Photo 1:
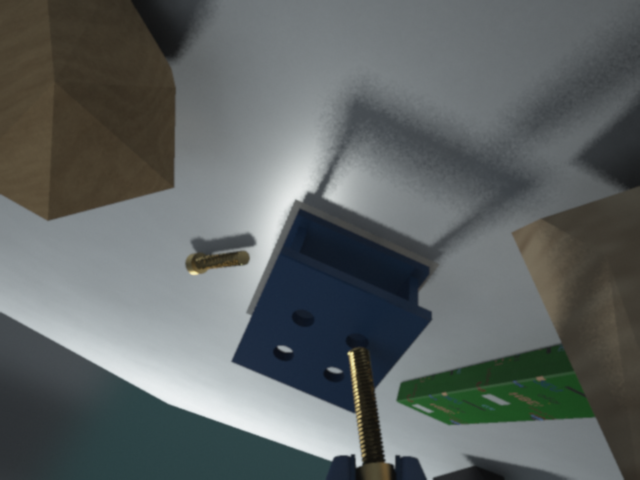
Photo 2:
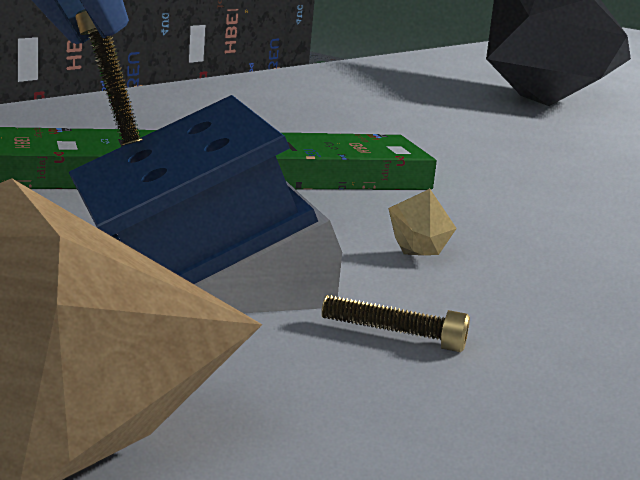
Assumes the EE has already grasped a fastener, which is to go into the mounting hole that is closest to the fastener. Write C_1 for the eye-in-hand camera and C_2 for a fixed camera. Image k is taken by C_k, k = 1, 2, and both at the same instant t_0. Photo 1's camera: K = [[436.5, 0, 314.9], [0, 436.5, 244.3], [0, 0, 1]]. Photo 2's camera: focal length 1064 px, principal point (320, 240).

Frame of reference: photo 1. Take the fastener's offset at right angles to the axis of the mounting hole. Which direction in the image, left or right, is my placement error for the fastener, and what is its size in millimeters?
Right, 0.8 mm
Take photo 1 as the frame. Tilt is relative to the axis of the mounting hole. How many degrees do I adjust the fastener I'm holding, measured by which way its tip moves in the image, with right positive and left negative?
14°
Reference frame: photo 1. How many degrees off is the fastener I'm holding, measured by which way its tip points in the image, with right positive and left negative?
-14°
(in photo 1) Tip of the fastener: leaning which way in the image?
Left
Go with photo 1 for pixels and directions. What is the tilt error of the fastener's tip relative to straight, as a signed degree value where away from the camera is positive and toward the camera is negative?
-16°
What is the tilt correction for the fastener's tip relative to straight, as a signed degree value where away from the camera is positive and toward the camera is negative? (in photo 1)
+16°
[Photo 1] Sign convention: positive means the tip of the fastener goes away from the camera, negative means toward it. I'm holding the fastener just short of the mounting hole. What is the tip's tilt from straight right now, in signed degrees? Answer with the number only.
-16
